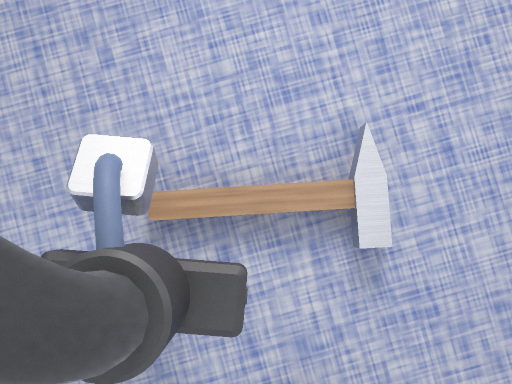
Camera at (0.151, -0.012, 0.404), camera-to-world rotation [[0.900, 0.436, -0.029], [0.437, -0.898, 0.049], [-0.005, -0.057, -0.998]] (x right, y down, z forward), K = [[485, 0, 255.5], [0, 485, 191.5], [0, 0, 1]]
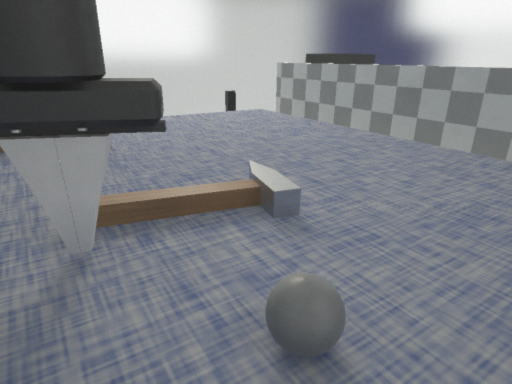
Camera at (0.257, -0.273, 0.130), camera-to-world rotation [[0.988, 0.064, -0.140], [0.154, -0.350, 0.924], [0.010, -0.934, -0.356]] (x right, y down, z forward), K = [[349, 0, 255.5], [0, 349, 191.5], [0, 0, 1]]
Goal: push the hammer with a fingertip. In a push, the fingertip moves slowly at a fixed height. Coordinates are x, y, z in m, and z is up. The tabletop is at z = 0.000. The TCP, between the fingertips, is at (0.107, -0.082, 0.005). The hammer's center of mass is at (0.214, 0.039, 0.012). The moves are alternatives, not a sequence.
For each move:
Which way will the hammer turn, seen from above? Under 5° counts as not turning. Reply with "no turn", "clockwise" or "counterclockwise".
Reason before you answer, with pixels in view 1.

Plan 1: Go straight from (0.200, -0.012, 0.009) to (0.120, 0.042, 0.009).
Center of mass: (356, 197)
Path: (313, 246) to (253, 143)
Looking along the push, its line passes 0.050 m left of the center of mass.
Pushing on the left turns it clockwise.
Answer: clockwise

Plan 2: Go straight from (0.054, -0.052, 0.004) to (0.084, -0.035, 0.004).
Center of mass: (356, 197)
Path: (130, 212) to (173, 209)
Looking along the push, its line passes 0.001 m right of the center of mass.
That leaves almost no lever to turn it.
Answer: no turn

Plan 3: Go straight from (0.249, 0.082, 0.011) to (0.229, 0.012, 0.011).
Center of mass: (356, 197)
Path: (417, 169) to (358, 235)
Looking along the push, its line passes 0.021 m left of the center of mass.
Pushing on the left turns it clockwise.
Answer: clockwise
